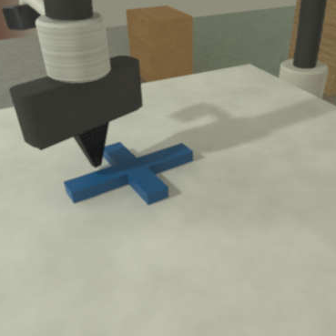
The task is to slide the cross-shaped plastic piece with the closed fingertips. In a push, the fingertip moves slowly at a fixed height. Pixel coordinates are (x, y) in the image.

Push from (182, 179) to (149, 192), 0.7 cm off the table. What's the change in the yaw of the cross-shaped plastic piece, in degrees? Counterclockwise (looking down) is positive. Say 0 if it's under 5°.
-17
